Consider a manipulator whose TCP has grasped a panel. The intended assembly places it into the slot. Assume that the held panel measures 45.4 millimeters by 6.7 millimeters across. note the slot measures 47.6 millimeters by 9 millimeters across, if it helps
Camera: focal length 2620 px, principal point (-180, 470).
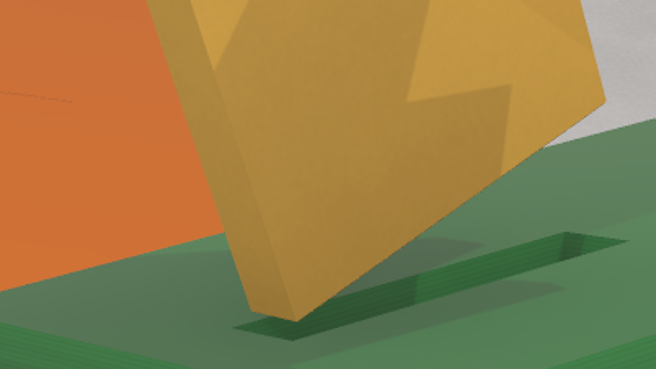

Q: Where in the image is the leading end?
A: (432, 205)
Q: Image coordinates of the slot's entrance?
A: (436, 283)
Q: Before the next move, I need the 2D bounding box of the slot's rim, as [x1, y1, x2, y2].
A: [231, 231, 630, 341]
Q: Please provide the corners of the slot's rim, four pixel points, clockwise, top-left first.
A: (231, 328), (565, 231), (630, 241), (292, 341)
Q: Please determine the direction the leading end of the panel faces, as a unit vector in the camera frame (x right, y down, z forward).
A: [0.36, 0.83, 0.43]
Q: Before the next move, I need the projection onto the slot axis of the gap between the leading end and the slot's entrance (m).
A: 0.0081
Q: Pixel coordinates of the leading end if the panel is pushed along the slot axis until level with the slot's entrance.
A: (436, 282)
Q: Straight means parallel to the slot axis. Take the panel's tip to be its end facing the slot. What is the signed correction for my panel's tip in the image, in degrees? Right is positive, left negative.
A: -12°
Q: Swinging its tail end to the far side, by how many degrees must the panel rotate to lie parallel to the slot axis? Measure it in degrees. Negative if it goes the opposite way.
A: 13
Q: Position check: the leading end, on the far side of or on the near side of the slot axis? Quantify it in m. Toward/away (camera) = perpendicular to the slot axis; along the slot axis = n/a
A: 0.0002 m to the far side
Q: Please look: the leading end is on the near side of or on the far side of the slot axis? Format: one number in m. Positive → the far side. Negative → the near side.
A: 0.0002
